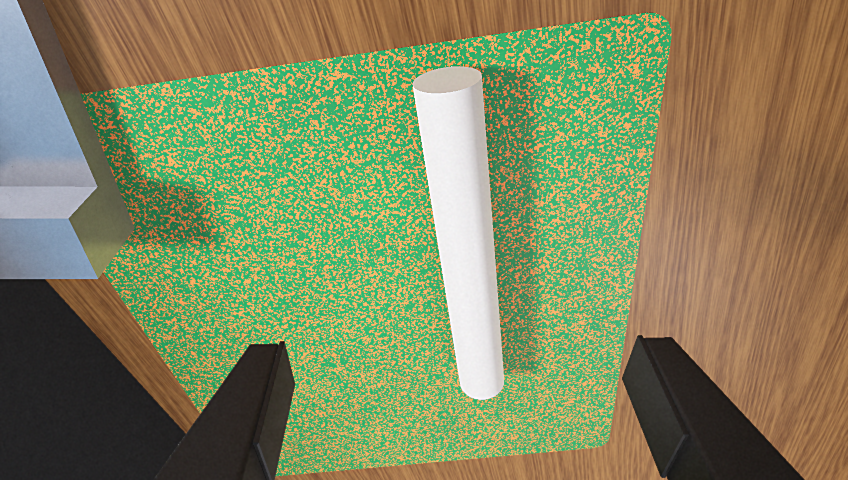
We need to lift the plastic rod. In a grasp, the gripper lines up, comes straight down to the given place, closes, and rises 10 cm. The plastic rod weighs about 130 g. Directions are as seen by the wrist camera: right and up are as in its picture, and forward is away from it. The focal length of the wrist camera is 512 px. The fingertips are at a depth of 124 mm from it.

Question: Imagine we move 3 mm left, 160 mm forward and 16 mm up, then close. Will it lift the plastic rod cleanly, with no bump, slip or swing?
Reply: Yes
